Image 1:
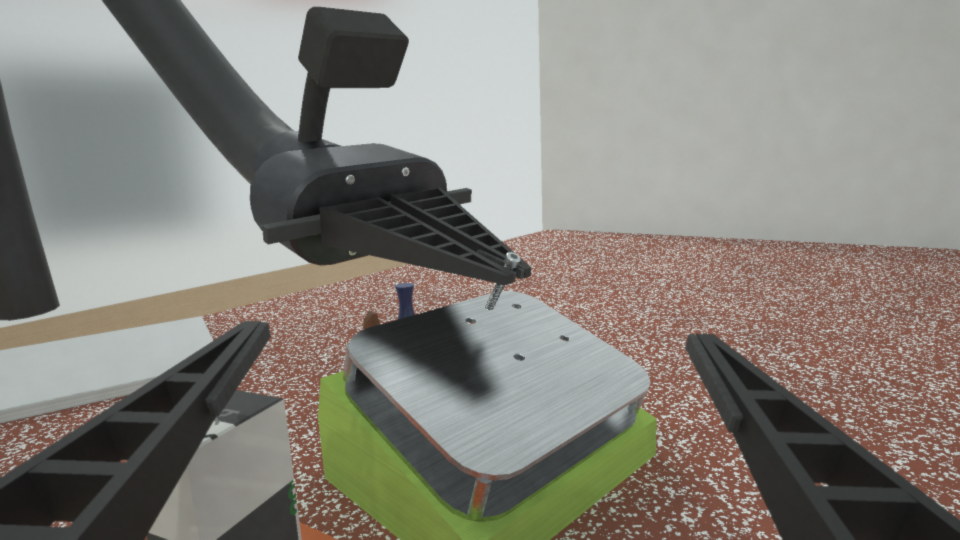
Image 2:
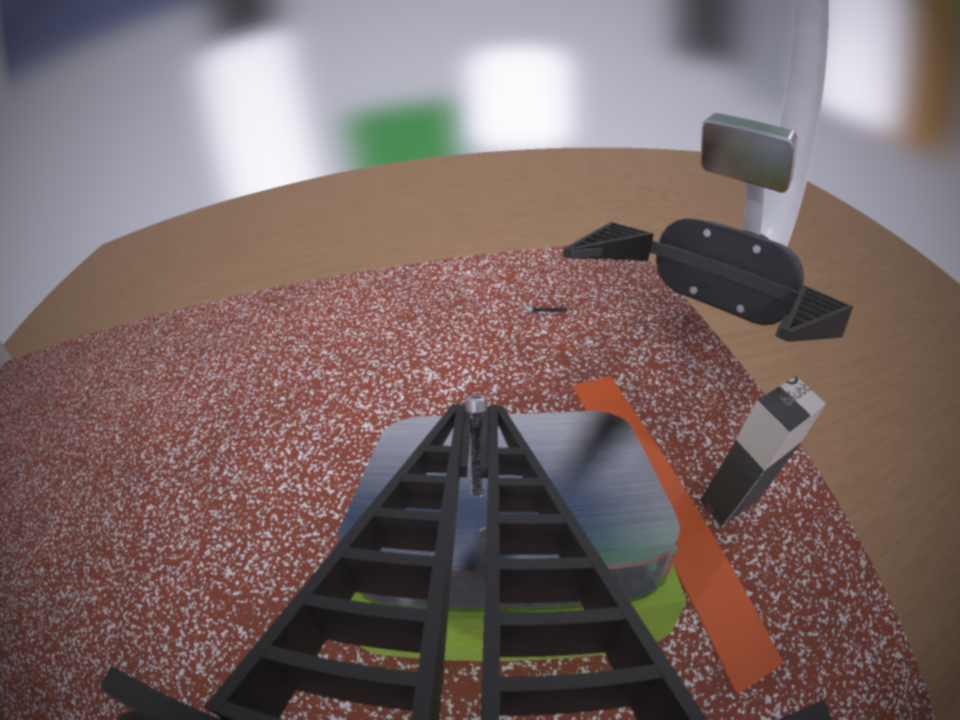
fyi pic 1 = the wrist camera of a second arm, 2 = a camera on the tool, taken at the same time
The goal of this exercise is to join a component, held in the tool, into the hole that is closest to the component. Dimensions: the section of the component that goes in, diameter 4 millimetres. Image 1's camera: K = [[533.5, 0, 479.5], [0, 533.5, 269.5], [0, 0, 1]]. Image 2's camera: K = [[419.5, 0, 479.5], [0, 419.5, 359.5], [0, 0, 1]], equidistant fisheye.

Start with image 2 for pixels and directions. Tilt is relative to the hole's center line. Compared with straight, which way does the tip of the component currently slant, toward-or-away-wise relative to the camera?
Toward the camera
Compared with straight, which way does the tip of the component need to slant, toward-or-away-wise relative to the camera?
Away from the camera
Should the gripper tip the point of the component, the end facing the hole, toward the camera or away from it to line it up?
Away from it
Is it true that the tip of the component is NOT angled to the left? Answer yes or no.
no
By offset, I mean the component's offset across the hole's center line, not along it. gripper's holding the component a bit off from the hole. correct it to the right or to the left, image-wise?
to the right
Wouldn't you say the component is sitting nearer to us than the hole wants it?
No
